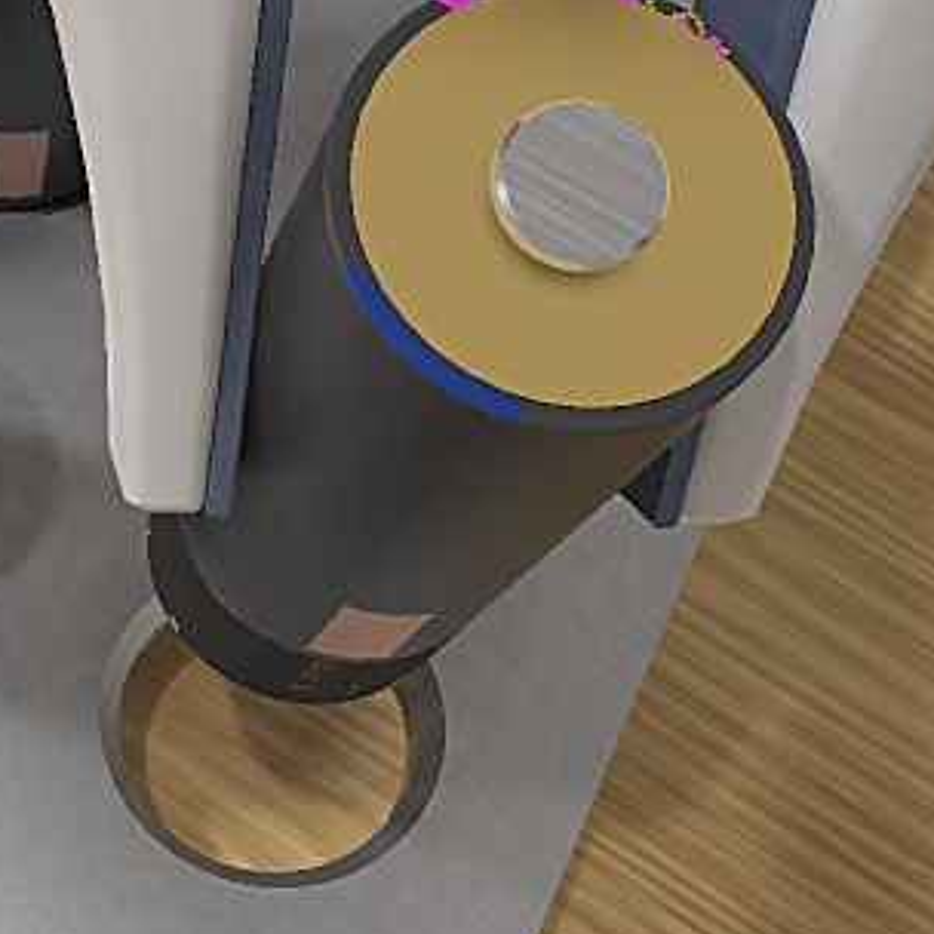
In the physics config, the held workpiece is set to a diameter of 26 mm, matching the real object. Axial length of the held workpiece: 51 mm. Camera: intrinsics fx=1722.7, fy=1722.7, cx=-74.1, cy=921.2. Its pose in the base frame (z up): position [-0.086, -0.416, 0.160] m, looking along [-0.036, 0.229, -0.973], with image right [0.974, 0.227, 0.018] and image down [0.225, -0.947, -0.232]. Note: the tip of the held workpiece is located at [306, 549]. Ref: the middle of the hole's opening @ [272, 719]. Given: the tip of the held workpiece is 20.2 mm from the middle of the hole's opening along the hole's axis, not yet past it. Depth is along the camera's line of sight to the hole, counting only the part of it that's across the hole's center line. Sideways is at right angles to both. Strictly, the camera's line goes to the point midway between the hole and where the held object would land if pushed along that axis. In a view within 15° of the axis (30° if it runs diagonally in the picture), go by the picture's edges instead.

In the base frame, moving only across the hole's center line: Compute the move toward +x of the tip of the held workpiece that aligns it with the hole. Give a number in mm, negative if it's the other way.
3

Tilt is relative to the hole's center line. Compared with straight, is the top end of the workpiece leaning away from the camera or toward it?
Toward

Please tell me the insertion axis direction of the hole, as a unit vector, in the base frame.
[0.00, 0.00, -1.00]
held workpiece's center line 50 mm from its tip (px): [574, 193]
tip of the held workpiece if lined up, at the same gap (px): [326, 631]

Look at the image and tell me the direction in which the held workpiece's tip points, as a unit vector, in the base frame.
[-0.06, 0.07, -1.00]
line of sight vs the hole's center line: 23 deg
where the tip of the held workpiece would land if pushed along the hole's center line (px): [255, 646]

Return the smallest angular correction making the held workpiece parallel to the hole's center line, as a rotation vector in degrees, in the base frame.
[-4, -3, 0]

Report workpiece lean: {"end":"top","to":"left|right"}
{"end":"top","to":"right"}

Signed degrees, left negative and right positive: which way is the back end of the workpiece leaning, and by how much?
+4°

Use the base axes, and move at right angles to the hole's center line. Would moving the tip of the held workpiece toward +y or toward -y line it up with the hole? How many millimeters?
-y, 7 mm

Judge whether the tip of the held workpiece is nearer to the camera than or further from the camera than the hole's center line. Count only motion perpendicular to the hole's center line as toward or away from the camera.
further
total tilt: 5 deg
